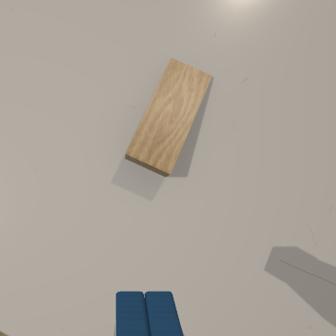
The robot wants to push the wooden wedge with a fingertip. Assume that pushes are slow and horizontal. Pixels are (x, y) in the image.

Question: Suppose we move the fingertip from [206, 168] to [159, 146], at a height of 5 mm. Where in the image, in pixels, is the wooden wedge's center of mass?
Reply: [163, 128]

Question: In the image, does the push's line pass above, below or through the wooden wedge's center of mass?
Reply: Below it

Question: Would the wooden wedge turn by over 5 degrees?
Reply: Yes.
